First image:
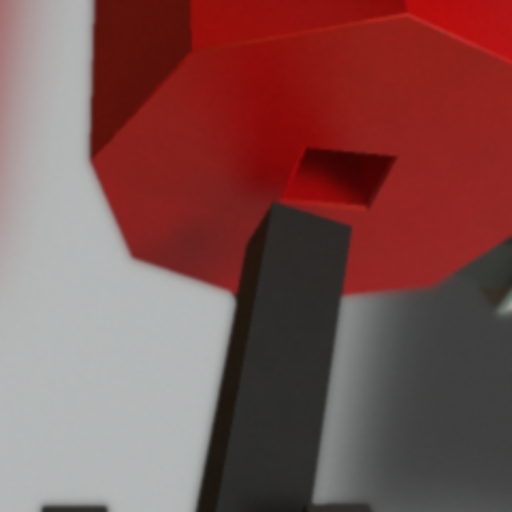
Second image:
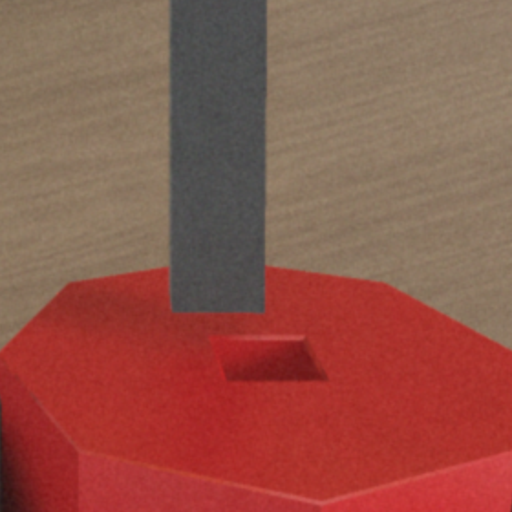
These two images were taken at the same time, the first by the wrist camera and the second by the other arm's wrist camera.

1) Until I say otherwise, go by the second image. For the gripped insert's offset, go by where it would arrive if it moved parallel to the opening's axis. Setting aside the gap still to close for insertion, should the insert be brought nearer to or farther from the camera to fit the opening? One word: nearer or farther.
nearer

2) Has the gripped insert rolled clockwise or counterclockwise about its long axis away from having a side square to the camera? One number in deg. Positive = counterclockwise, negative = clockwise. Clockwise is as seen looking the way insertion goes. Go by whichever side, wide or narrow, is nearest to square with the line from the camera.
+4

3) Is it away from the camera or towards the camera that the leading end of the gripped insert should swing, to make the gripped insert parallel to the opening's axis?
away

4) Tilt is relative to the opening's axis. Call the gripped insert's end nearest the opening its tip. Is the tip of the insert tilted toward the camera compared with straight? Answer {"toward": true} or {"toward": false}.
{"toward": true}

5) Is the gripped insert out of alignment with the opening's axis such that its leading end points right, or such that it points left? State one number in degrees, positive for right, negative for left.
+3
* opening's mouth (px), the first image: (337, 180)
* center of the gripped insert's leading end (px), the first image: (297, 235)
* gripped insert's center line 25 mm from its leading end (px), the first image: (260, 458)
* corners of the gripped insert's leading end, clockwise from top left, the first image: (273, 201), (352, 226), (321, 267), (246, 244)
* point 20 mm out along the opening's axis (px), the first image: (355, 358)
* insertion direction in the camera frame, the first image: [0.07, -0.84, 0.54]
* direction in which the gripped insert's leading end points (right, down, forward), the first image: [0.26, -0.81, 0.52]
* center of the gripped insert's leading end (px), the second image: (214, 303)
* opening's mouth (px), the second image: (266, 357)
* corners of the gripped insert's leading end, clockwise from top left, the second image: (169, 293), (255, 294), (264, 313), (171, 312)
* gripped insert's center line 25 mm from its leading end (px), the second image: (215, 24)
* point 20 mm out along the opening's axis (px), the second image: (281, 140)
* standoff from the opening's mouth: 4.0 mm
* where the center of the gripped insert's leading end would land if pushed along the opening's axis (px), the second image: (212, 342)
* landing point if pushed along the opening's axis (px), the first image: (295, 203)
